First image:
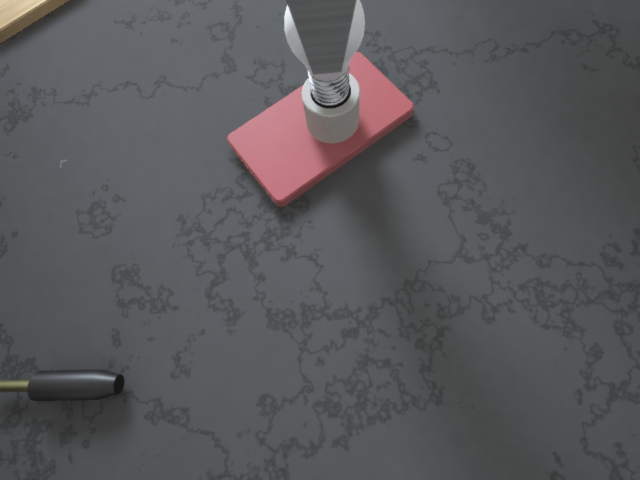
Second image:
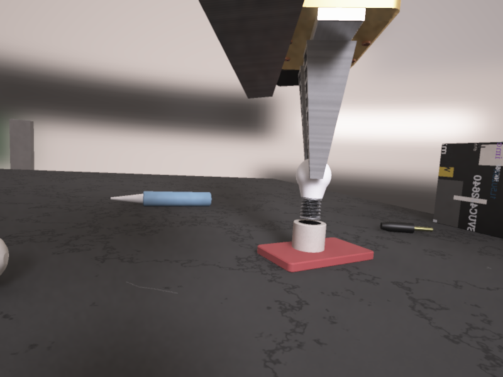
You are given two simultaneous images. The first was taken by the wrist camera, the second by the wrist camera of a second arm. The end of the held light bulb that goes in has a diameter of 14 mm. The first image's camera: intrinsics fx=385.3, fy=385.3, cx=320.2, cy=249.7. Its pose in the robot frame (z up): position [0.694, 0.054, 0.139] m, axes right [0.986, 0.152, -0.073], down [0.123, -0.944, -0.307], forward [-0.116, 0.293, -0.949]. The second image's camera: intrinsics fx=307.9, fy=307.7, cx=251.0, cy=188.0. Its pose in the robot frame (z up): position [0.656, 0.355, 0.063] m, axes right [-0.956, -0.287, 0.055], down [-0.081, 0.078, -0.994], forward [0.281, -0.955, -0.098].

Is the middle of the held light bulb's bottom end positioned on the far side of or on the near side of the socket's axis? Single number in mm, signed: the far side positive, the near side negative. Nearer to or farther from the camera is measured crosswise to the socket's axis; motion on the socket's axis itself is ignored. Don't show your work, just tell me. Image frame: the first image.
-1.3

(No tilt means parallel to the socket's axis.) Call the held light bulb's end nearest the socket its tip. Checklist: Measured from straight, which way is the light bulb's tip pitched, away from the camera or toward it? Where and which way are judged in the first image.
The tip is pitched 4° away from the camera.

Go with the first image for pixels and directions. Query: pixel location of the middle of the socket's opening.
[330, 91]

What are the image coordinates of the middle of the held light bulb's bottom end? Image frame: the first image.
[330, 89]

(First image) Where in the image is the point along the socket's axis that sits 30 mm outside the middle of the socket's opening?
[325, 19]

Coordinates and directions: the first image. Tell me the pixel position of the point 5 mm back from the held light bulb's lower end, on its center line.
[329, 80]

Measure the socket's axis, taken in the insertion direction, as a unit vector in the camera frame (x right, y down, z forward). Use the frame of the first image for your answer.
[0.07, 0.31, 0.95]

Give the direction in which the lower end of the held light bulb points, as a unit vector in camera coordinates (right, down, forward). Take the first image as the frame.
[0.08, 0.24, 0.97]

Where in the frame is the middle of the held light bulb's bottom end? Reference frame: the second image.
[309, 218]

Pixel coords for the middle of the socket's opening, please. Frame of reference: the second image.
[309, 222]

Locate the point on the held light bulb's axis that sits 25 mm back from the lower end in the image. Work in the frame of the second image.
[312, 181]

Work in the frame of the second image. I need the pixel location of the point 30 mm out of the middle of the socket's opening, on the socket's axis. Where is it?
[313, 177]

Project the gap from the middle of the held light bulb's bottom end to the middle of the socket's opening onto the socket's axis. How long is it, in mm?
2.4 mm

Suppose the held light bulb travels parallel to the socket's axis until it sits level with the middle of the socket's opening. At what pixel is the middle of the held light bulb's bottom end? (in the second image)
[309, 221]

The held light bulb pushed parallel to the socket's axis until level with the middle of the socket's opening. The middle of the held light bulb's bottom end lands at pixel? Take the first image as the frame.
[330, 94]

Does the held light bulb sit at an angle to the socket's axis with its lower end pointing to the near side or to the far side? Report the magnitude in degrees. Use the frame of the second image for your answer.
Near side, 4°

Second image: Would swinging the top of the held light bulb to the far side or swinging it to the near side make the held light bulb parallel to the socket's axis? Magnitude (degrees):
Near side, 4°
